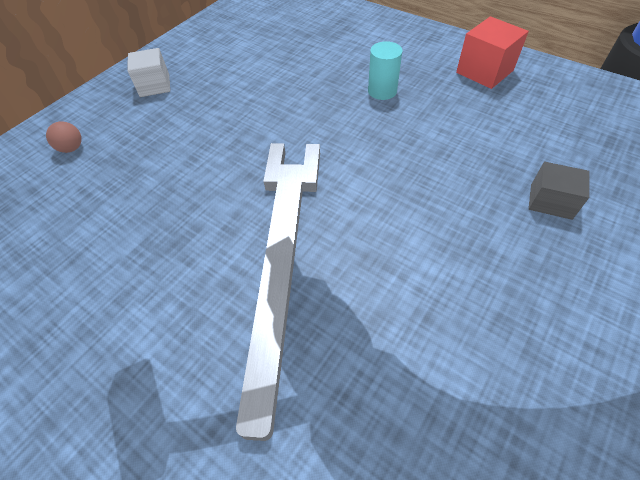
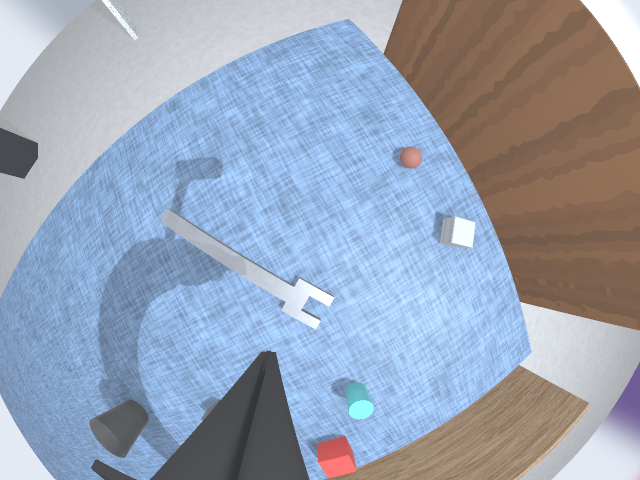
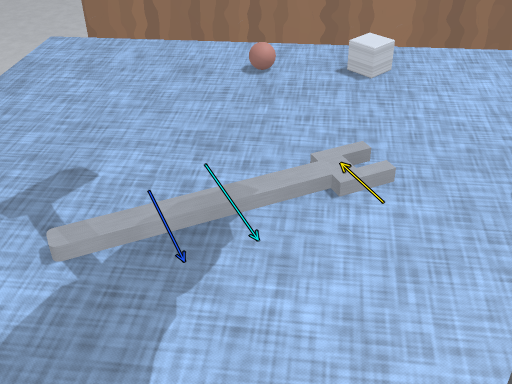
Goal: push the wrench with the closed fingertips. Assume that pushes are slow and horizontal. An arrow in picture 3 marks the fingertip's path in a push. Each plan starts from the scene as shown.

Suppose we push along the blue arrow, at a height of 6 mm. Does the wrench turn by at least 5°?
Yes.

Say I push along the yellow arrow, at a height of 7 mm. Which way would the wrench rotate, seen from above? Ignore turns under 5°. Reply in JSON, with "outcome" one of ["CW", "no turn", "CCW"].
{"outcome": "CCW"}
